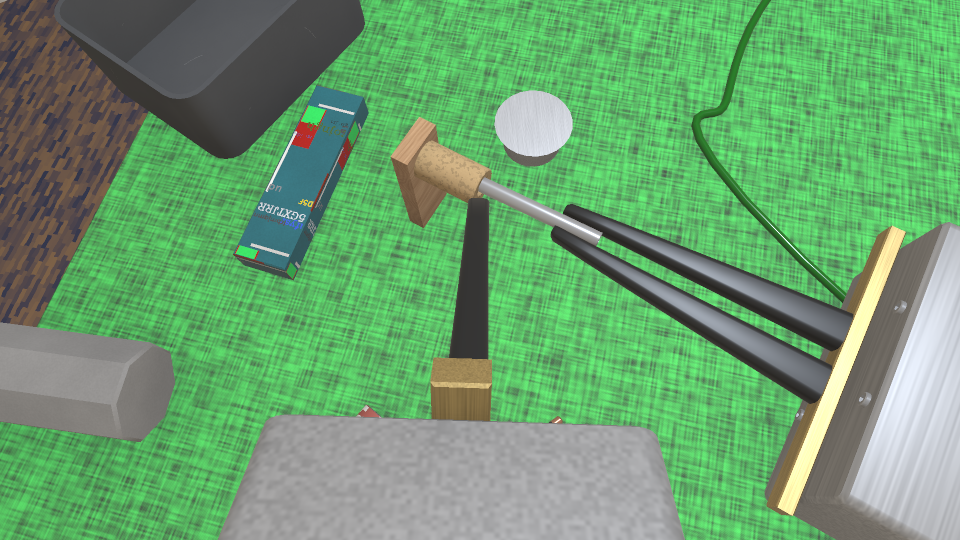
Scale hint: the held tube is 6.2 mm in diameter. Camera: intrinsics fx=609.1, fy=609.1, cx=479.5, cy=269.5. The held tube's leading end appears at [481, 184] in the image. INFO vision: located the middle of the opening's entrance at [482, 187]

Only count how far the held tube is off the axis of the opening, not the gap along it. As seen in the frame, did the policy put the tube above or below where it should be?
Above

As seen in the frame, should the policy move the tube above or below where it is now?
Below

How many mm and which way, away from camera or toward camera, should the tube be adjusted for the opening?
3.6 mm away from the camera.

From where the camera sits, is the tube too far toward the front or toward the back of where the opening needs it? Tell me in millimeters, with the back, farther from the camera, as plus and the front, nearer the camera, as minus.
-3.6 mm

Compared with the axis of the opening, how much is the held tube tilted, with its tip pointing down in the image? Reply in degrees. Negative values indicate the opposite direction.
1.1

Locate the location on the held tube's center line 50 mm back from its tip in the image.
[596, 238]

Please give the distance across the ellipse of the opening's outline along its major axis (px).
16 px

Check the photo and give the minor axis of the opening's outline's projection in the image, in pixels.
4 px

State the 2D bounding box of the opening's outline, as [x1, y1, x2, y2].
[478, 180, 486, 195]

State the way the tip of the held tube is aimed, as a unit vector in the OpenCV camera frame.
[-0.88, -0.44, 0.18]

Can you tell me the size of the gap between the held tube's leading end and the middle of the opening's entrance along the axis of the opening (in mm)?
0.3 mm

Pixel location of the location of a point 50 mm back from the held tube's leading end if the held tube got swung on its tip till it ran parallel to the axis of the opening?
[595, 241]

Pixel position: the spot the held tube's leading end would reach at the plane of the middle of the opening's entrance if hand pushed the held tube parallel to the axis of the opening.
[481, 184]
